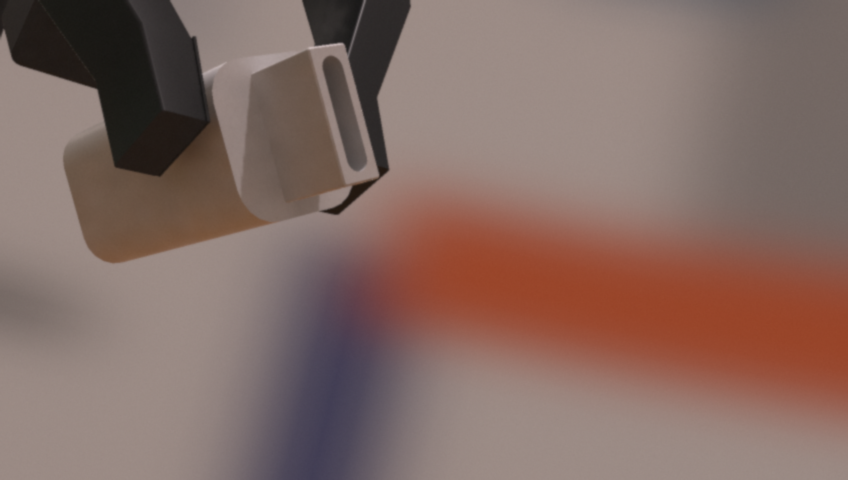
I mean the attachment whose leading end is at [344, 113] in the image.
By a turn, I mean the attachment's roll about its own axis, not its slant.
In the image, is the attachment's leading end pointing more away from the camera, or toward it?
Toward
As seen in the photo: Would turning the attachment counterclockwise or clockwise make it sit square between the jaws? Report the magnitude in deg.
Clockwise, 22°
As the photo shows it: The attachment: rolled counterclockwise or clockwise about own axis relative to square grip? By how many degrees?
Counterclockwise, 22°
